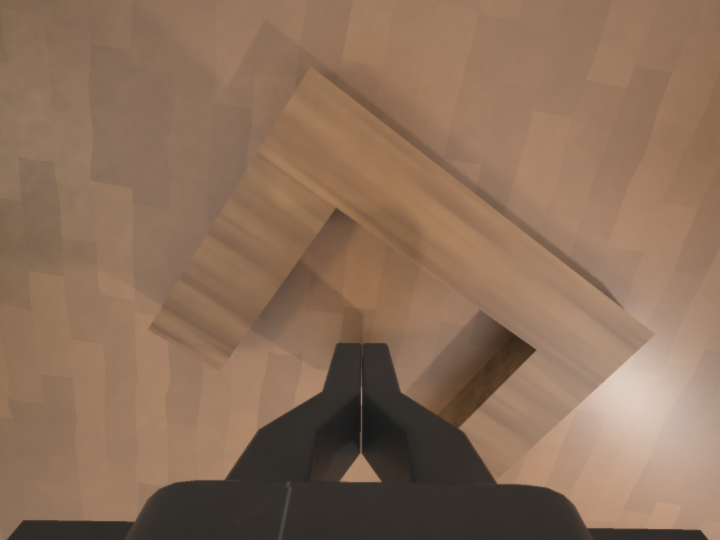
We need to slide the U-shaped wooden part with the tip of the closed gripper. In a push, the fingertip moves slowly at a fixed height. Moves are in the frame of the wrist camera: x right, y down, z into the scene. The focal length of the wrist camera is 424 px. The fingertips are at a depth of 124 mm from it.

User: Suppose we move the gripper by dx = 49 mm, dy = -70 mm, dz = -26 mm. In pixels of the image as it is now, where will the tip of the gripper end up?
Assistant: [575, 97]

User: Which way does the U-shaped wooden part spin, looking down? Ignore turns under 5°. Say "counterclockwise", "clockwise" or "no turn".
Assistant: no turn

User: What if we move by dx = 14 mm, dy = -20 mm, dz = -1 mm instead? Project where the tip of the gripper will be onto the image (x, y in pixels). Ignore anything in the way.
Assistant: [410, 305]

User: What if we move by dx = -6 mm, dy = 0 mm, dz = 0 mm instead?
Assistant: [341, 372]

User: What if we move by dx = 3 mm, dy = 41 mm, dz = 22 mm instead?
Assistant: [369, 476]
